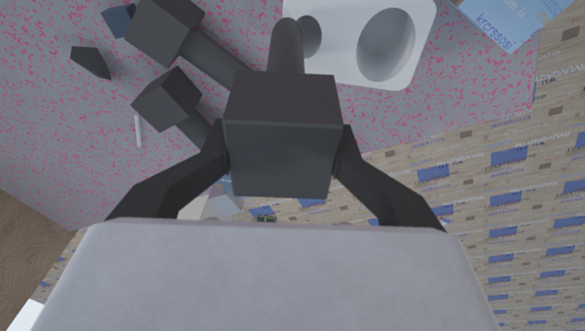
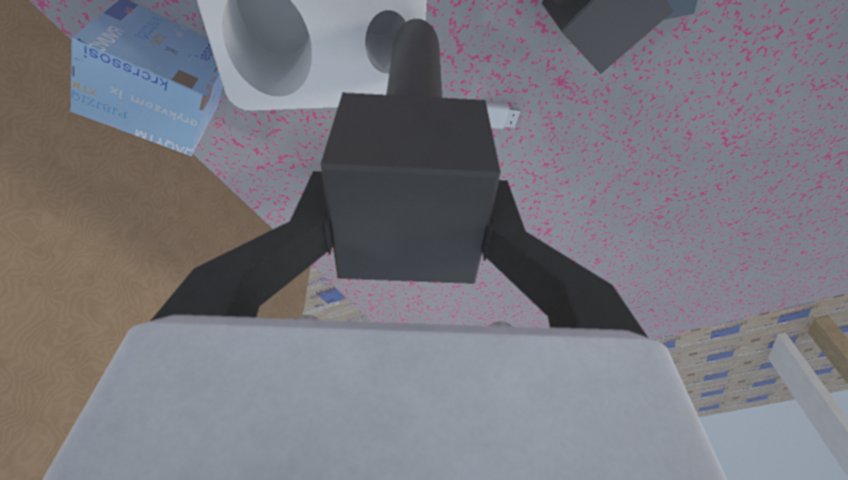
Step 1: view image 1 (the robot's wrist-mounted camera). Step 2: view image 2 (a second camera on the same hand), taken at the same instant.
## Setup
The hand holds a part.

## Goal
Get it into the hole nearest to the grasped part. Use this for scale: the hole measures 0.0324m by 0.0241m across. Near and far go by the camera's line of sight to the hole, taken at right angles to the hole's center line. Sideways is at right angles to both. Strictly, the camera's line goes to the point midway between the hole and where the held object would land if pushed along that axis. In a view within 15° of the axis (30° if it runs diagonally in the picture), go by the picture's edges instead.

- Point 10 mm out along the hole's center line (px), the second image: (390, 51)
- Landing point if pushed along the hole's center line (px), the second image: (413, 43)
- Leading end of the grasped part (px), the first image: (286, 40)

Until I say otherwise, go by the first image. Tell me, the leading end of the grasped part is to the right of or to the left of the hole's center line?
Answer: Left

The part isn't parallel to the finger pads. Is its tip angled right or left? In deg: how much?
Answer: 0°
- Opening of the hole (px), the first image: (306, 37)
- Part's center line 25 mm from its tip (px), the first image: (286, 55)

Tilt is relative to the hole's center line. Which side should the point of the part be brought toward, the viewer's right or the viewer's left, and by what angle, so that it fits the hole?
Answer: The viewer's right, 10°

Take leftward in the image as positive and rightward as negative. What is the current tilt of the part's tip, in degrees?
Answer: 10°
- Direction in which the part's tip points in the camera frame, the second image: [0.00, -0.71, 0.70]
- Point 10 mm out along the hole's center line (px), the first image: (304, 42)
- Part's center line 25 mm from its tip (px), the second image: (415, 73)
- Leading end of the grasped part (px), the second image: (416, 52)
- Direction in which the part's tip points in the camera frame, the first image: [0.00, -0.71, 0.70]
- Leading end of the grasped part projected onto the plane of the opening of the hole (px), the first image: (289, 35)
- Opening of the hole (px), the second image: (388, 43)

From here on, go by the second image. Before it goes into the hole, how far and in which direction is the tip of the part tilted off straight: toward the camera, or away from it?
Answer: 5° away from the camera

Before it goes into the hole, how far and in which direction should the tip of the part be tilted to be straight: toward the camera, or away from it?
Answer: 5° toward the camera
